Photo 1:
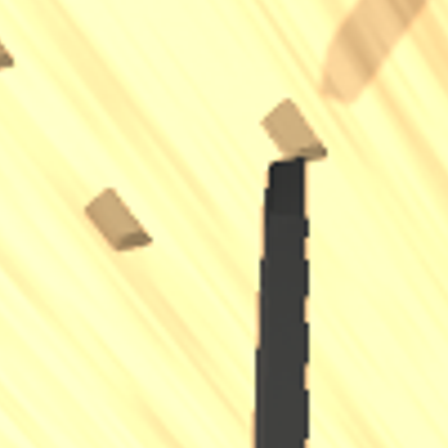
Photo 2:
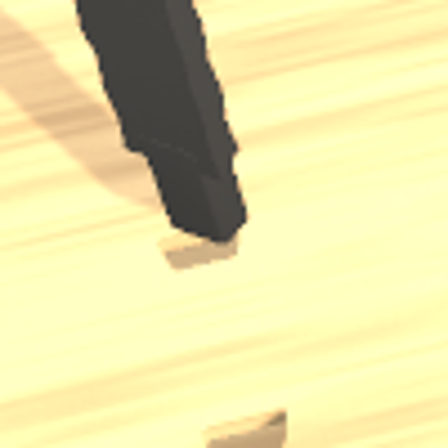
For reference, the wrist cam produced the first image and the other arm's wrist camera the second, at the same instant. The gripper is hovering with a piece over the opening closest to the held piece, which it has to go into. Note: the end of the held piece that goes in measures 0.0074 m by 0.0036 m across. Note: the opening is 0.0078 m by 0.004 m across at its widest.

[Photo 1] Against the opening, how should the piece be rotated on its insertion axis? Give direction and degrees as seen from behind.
Anticlockwise 37°
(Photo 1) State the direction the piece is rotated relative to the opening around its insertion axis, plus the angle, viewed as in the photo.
clockwise, 37°
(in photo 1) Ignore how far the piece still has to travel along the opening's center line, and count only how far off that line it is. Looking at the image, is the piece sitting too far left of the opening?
Yes
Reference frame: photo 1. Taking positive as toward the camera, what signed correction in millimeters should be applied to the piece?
+2 mm
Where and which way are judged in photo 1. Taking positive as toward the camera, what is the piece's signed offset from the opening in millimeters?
-2 mm
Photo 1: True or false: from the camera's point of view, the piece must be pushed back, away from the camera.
False
